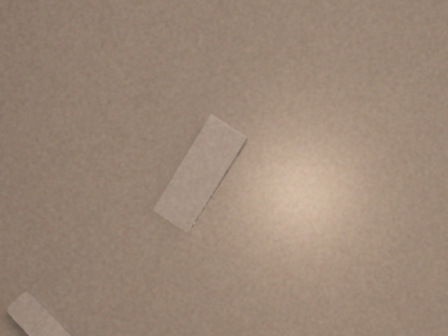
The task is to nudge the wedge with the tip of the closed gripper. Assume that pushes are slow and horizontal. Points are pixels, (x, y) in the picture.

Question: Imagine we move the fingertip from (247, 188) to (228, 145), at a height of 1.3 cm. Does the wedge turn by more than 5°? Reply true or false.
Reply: true
